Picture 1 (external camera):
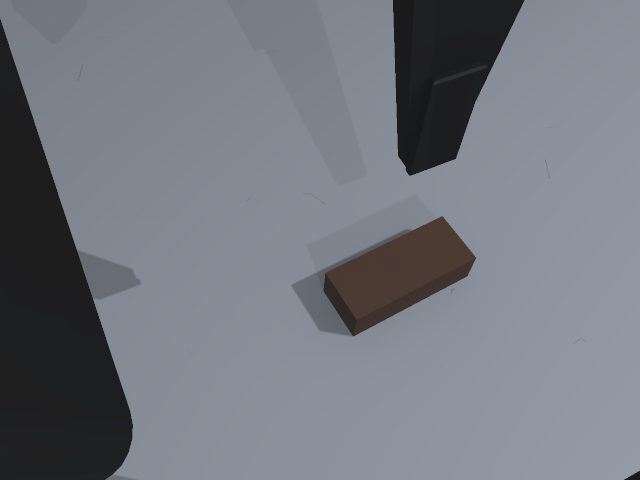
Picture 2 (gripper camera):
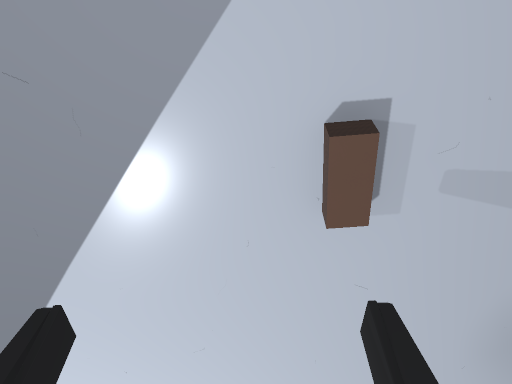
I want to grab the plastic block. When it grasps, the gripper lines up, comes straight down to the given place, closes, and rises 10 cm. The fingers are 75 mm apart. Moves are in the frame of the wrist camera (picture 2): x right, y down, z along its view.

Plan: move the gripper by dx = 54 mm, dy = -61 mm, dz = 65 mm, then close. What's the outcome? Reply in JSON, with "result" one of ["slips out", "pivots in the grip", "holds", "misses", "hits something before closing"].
{"result": "holds"}

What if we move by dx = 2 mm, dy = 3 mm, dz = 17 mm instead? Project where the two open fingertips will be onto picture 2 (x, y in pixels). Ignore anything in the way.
[103, 310] and [352, 306]

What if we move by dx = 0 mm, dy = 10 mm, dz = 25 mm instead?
[108, 326] and [341, 322]
